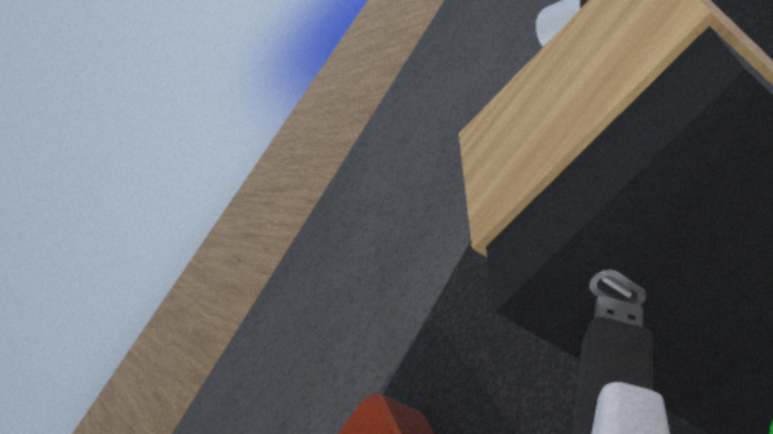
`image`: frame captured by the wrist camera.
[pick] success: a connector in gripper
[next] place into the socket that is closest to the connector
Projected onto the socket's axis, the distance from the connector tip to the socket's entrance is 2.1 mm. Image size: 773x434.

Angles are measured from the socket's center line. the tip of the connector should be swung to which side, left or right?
left
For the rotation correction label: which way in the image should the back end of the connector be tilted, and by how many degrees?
Right, 16°
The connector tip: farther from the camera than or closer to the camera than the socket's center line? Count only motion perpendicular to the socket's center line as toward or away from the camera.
farther
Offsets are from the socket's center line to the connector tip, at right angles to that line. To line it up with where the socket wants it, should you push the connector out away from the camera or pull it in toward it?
Pull in
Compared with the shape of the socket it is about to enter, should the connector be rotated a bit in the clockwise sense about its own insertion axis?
Yes
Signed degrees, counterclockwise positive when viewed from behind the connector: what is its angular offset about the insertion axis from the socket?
+28
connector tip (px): [619, 305]
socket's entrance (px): [618, 290]
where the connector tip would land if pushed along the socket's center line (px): [616, 296]
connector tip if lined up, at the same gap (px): [620, 299]
